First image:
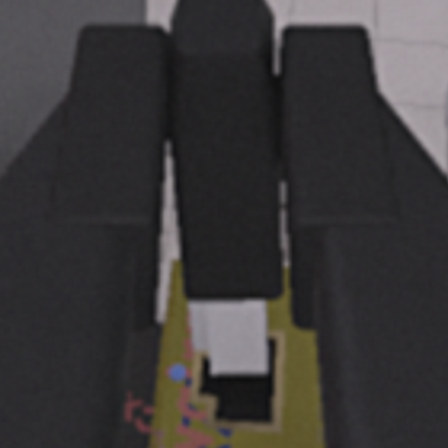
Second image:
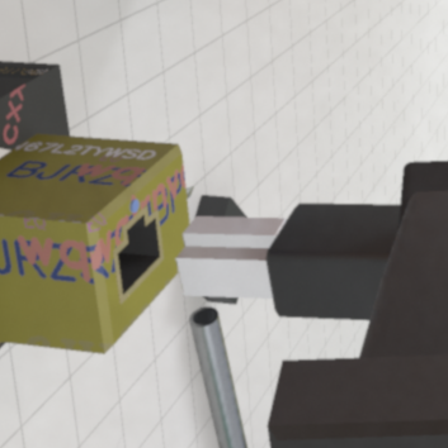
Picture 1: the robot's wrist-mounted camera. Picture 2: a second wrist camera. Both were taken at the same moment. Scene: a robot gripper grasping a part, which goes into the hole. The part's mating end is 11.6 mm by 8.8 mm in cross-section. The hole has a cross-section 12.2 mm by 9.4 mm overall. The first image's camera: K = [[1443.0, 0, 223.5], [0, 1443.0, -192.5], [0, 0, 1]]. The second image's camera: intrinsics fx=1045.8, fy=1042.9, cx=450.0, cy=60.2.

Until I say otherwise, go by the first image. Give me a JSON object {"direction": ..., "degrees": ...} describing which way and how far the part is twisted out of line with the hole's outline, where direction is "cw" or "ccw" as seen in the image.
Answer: {"direction": "ccw", "degrees": 4}
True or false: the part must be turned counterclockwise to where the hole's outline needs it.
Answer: False
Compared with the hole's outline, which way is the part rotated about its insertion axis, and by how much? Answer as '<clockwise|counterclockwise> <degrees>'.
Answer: counterclockwise 4
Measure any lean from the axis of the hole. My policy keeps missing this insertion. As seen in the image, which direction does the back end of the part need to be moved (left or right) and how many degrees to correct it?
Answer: Right, 3 degrees
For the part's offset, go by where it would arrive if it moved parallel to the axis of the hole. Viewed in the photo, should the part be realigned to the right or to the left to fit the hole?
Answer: Right
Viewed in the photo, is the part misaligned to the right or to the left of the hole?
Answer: Left
